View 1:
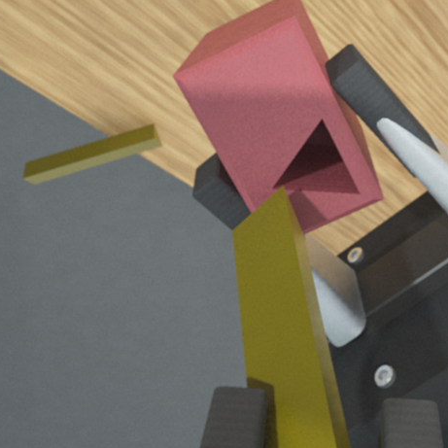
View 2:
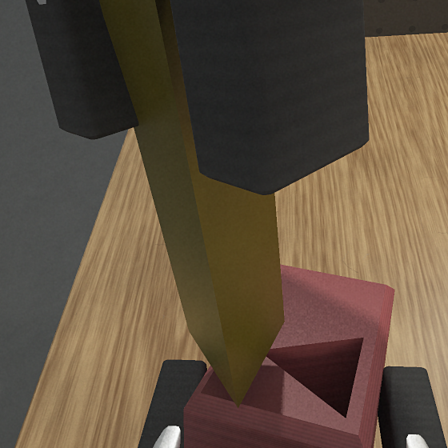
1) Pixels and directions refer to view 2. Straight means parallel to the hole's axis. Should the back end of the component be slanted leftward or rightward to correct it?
It should be slanted rightward.
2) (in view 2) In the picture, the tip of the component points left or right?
right
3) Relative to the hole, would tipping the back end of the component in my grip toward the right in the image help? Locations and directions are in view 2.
Yes
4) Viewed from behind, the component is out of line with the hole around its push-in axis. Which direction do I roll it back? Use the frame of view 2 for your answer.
Counterclockwise
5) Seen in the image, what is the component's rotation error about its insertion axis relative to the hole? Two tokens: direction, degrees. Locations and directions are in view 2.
clockwise 9
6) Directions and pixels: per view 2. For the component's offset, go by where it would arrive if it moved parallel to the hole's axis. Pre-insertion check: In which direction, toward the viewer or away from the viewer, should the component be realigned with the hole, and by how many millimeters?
Away from the viewer, 1 mm
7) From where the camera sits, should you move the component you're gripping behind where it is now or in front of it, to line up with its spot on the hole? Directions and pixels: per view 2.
Behind
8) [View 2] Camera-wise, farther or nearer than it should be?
Nearer
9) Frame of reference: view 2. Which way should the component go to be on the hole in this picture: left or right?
right
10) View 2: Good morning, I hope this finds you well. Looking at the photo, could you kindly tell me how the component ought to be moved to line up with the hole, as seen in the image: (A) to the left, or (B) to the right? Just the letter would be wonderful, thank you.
B
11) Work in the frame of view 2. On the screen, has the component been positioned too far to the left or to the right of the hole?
It has been positioned too far to the left.
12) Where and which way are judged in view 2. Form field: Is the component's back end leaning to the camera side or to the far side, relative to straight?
The back end leans 19° to the camera side.
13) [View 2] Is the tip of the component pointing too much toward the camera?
No
